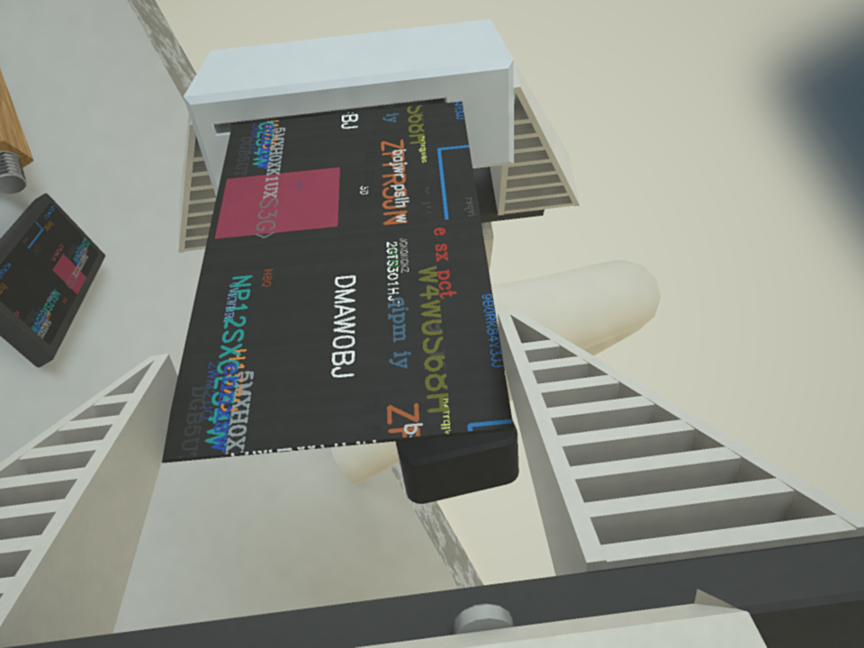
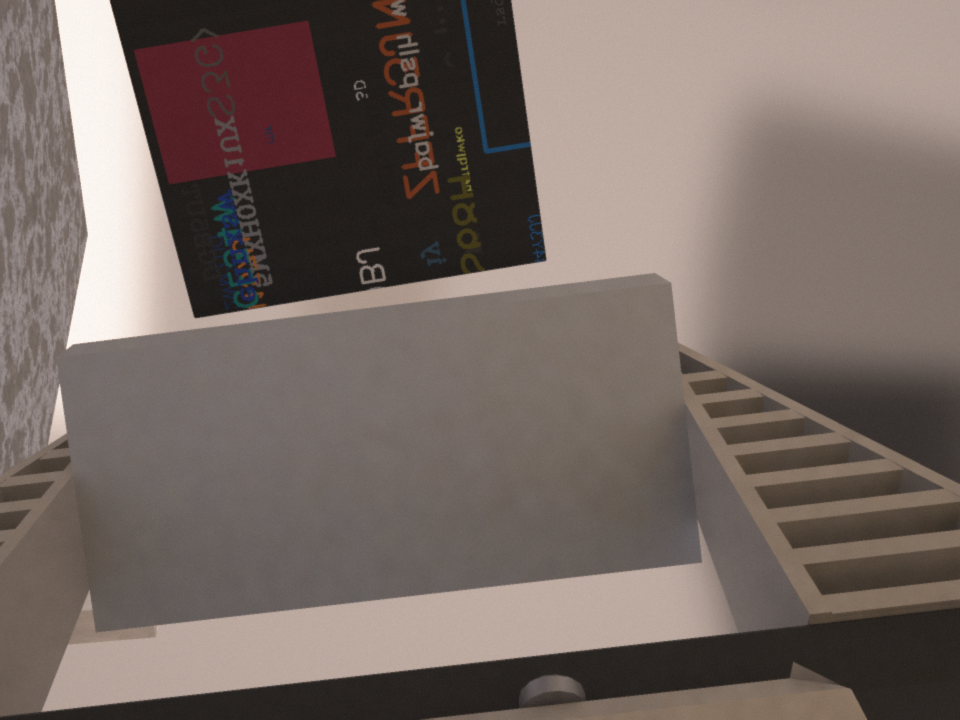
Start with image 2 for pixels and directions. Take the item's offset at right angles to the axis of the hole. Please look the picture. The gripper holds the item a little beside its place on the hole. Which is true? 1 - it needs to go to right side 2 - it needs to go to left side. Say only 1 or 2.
2
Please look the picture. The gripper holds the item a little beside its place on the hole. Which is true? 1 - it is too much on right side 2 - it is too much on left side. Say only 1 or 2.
1
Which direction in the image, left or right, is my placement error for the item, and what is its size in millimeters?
Right, 4.4 mm
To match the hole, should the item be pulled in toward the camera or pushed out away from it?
Pulled in
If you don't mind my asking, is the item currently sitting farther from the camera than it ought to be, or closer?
farther
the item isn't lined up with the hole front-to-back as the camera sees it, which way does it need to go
forward, toward the camera
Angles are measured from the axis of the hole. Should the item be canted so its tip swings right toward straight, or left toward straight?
Left
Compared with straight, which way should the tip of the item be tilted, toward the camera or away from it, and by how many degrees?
Toward the camera, 12°
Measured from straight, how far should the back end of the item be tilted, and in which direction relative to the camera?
12°, away from the camera
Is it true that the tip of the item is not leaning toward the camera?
Yes
